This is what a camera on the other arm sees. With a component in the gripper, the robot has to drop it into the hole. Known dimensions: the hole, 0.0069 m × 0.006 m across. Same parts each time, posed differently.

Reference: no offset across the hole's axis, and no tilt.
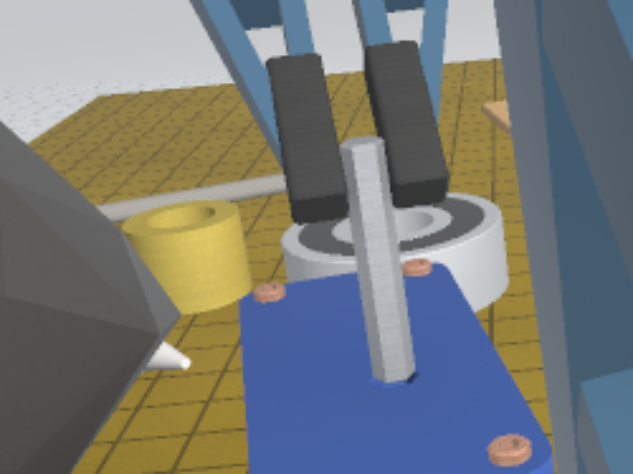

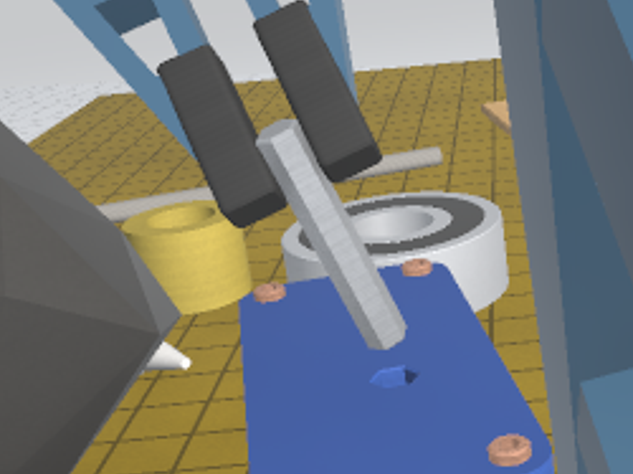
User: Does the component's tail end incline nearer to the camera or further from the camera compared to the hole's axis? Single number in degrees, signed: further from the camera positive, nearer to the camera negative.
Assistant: -9
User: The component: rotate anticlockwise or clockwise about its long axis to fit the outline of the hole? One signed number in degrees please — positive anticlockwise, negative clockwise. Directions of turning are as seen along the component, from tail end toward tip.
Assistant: -11
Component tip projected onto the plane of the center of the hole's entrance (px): [395, 381]

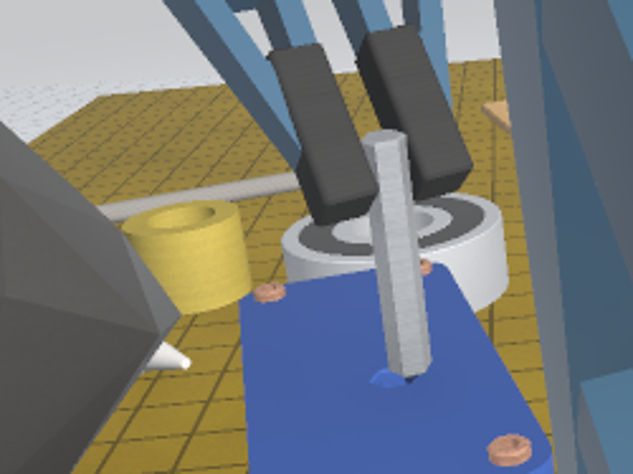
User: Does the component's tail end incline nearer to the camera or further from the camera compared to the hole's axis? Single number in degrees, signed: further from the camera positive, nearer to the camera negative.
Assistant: -6
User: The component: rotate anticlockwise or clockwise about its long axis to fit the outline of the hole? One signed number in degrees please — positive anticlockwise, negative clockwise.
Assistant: -3
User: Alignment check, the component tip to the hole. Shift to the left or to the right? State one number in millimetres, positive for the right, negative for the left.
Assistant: -2.4
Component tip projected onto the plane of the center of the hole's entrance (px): [412, 381]

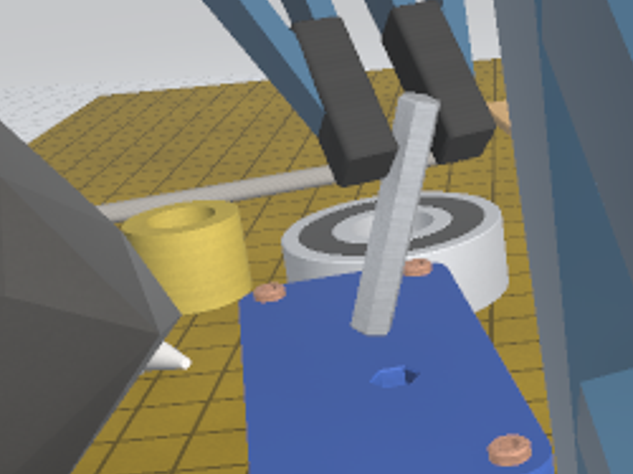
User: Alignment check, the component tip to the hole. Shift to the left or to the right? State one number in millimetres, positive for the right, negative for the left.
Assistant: +2.5
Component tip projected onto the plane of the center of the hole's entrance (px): [376, 369]

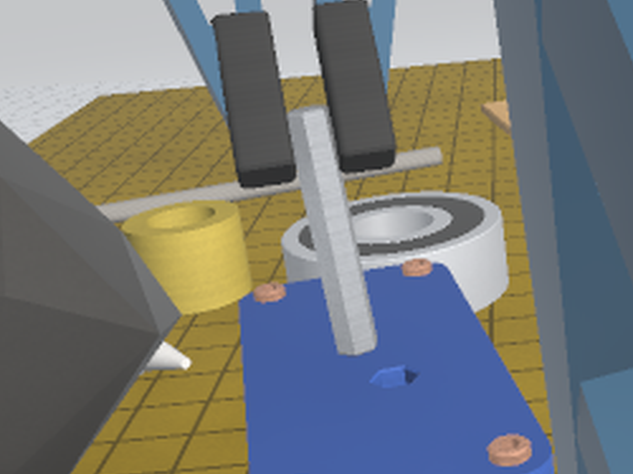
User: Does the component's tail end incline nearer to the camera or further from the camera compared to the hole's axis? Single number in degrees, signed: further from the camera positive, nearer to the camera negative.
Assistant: +3
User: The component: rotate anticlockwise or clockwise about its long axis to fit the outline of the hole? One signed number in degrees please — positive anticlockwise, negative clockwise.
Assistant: -17
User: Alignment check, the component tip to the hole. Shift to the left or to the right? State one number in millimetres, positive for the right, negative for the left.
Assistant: +4.6
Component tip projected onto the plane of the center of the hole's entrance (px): [363, 381]
